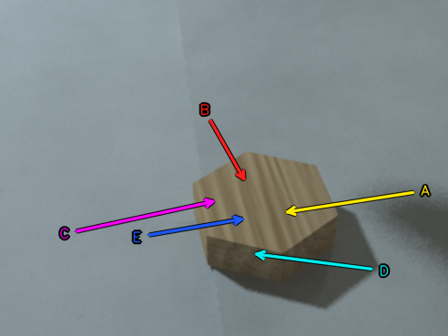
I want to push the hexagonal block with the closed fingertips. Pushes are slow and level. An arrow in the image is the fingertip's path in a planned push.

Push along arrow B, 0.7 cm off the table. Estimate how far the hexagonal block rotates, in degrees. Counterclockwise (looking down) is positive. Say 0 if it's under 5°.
0
